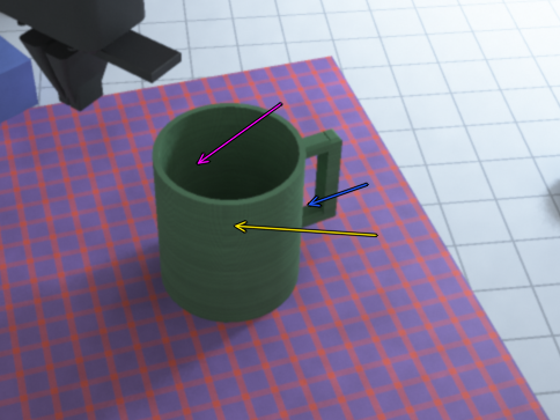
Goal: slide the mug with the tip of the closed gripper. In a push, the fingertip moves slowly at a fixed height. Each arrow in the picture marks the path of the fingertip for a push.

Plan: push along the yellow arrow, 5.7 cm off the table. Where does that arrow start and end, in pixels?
From (376, 235) to (235, 226)

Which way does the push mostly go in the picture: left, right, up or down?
left

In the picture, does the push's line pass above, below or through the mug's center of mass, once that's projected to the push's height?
Below it

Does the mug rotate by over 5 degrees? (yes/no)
yes
